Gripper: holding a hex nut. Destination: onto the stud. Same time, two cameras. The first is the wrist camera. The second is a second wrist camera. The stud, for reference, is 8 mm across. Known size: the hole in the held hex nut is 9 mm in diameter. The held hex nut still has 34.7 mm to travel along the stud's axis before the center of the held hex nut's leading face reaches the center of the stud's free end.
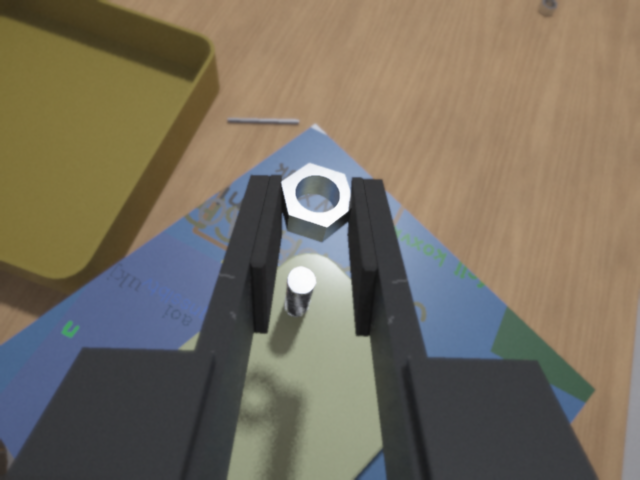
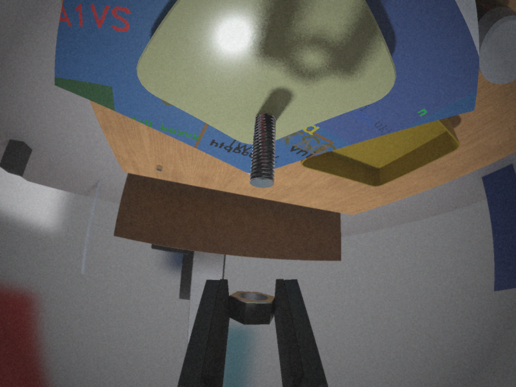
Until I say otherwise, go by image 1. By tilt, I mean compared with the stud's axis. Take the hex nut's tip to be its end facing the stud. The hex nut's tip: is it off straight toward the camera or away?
Toward, by 5.3°.

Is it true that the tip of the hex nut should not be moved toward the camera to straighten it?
Yes

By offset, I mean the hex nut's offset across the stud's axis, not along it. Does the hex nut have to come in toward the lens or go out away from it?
in

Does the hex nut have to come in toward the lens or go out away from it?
in
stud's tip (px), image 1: (301, 280)
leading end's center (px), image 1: (313, 212)
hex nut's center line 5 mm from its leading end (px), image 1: (316, 198)
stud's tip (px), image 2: (261, 183)
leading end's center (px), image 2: (253, 296)
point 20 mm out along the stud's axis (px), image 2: (257, 248)
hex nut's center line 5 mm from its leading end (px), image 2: (251, 311)
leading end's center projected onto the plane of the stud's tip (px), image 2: (261, 187)
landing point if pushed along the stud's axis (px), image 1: (302, 268)

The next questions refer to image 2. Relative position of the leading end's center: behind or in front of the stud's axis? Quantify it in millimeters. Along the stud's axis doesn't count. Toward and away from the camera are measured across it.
3.4 mm behind

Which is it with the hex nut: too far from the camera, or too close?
Too far from the camera, 3.4 mm.
